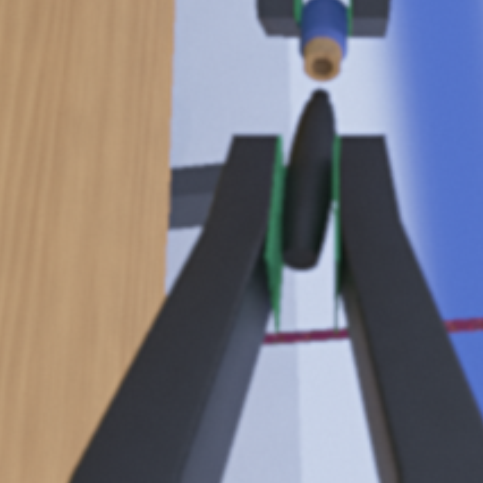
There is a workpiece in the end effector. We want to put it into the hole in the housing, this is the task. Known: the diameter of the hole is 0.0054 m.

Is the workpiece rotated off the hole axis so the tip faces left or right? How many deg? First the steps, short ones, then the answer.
Tip at (320, 95)
30 mm back along its center line: (308, 191)
If it were straight, that would be at (314, 193)
The difference has a component of 6.3 px left
At about 5.07 px/mm, that's 6.3 / 5.07 = 1.2 mm
Its back end leans asin(1.2 / 30) = 2° that way, so its tip points right
Final answer: 2° right
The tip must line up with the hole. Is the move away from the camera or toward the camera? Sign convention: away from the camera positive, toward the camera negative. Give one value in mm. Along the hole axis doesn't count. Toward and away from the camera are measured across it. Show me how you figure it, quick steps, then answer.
Tip at (320, 95), hole at (322, 67)
Gap along the axis ≈ 7.8 mm
Pushed straight in, it lands at (321, 73)
Its miss has a component of 6.6 px away from the camera
Scale that way ≈ 3.33 px/mm
Offset = 6.6 / 3.33 = 2.0 mm
Final answer: -2.0
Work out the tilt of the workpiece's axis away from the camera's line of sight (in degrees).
40
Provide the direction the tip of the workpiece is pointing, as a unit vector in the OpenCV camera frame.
[0.05, -0.66, 0.75]
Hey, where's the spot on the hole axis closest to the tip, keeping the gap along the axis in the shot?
(320, 88)
